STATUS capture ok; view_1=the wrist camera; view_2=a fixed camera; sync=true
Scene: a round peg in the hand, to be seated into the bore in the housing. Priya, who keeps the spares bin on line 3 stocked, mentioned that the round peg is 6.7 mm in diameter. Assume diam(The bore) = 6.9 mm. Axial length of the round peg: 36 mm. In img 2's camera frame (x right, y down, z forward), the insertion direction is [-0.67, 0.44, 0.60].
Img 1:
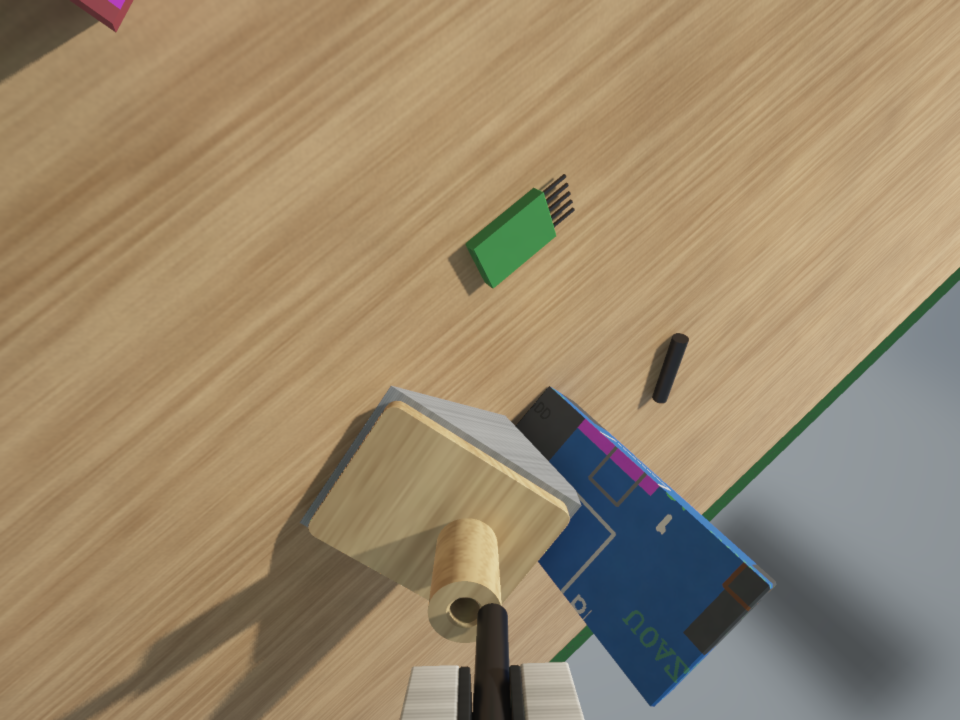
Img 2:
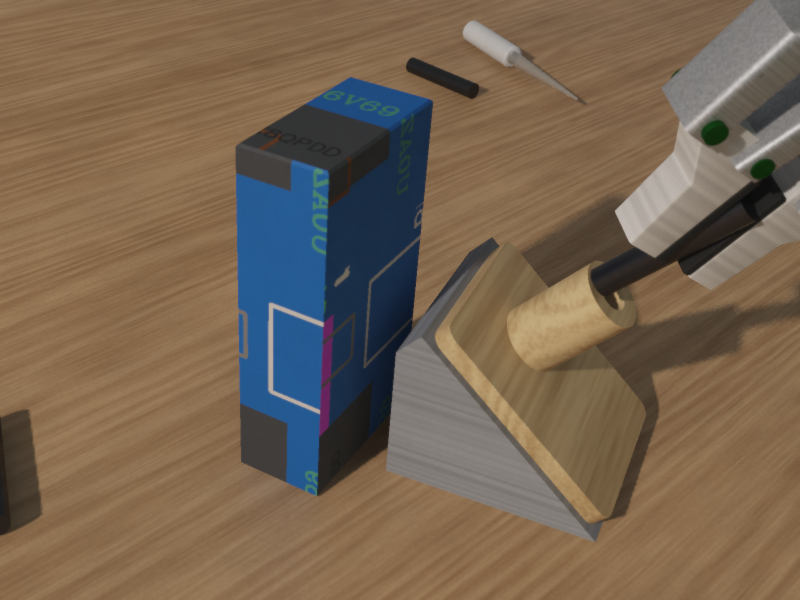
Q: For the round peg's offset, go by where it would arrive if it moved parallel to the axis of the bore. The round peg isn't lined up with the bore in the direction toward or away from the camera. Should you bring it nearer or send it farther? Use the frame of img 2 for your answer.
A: Farther
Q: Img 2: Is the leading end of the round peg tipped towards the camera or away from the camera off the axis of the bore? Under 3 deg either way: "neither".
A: neither
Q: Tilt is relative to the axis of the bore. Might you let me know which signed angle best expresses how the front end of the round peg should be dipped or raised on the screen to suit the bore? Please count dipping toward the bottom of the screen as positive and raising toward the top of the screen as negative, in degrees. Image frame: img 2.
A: +2°
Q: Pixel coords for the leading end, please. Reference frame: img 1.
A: x=492, y=616
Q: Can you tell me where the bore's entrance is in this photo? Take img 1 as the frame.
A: x=464, y=612
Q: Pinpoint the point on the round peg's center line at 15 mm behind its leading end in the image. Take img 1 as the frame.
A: x=491, y=676
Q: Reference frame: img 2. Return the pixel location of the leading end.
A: x=600, y=282
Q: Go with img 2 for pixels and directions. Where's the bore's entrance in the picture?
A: x=612, y=294
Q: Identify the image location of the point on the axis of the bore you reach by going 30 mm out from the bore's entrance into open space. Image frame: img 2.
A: x=729, y=228
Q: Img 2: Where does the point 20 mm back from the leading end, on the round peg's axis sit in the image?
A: x=679, y=241
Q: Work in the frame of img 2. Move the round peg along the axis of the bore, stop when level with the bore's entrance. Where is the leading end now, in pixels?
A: x=594, y=285
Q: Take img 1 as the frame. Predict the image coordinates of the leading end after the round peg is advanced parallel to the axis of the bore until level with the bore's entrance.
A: x=492, y=611
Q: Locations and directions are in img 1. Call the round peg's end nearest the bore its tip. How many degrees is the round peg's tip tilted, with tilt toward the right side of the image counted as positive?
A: 2°
